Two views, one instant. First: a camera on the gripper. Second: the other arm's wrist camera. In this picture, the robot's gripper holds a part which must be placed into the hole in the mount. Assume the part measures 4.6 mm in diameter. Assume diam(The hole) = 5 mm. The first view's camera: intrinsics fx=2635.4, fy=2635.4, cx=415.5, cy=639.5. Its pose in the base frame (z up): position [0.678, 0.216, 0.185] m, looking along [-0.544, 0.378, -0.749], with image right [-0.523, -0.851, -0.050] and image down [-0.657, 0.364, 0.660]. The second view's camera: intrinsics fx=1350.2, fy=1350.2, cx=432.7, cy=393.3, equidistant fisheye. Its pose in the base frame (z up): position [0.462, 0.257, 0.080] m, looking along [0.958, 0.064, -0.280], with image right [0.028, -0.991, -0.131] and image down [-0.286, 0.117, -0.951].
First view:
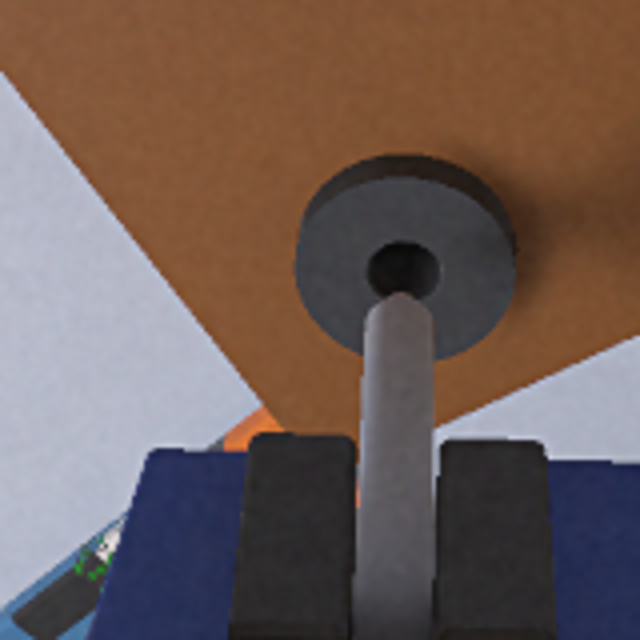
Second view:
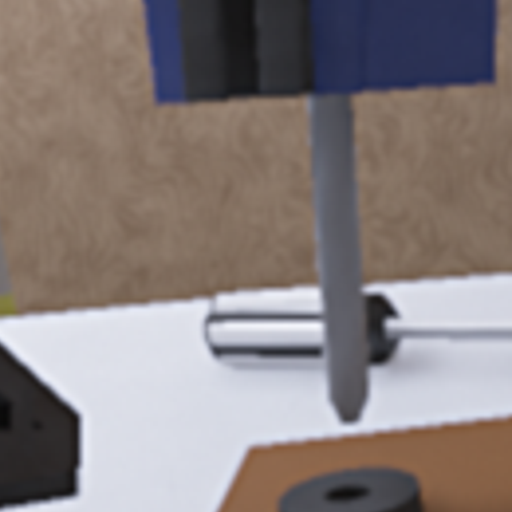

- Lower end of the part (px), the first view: (400, 307)
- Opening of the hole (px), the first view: (404, 273)
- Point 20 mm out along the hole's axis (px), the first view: (388, 447)
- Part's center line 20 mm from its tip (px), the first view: (396, 469)
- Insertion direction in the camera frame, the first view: [0.05, -0.66, 0.75]
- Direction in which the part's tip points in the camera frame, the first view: [0.01, -0.60, 0.80]
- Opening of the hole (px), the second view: (348, 492)
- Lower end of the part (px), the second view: (350, 422)
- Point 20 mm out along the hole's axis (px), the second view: (319, 309)
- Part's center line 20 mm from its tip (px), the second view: (338, 234)
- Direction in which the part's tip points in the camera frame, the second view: [0.05, 0.97, 0.24]
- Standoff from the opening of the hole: 7.1 mm
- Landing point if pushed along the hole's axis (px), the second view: (360, 485)
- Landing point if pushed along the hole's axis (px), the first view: (406, 248)
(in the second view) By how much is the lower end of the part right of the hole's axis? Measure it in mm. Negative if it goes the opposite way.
1.4
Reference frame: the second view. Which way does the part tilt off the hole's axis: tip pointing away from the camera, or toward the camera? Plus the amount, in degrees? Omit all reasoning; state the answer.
2° toward
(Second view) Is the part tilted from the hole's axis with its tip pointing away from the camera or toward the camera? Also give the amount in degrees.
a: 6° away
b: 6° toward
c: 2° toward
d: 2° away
c
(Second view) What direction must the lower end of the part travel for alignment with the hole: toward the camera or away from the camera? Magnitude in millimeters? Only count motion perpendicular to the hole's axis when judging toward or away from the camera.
1.5 mm toward
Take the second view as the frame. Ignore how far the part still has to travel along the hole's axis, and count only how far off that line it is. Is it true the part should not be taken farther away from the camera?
Yes
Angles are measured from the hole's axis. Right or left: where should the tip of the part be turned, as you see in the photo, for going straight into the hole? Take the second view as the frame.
right
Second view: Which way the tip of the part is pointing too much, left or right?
It points too much to the left.
